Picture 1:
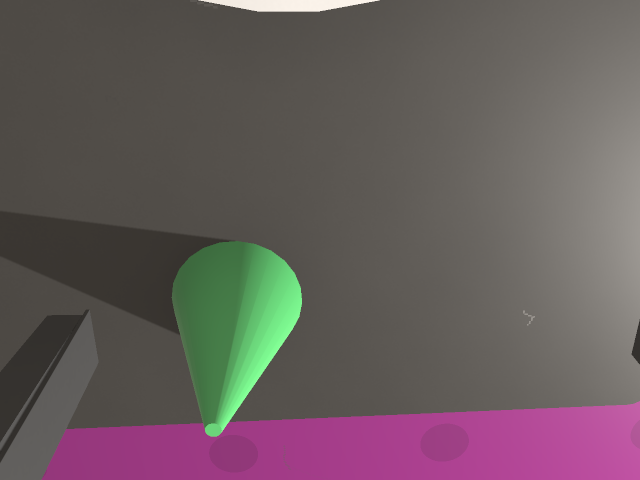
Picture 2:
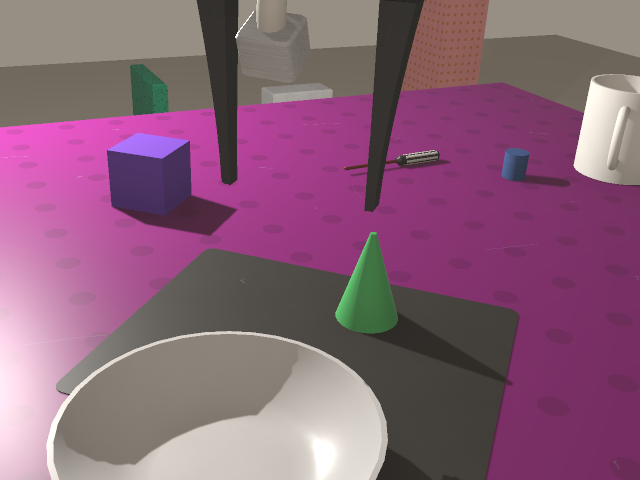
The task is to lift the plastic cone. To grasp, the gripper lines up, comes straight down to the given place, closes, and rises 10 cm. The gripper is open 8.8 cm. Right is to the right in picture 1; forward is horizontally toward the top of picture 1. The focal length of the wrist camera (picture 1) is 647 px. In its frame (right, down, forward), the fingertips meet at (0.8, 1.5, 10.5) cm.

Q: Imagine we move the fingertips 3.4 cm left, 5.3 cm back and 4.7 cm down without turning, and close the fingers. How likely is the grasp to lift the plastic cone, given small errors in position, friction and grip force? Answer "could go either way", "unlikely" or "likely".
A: likely

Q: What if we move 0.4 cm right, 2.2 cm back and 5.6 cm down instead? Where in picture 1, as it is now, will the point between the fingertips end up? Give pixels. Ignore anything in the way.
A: (361, 285)

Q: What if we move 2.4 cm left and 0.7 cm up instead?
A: (214, 361)
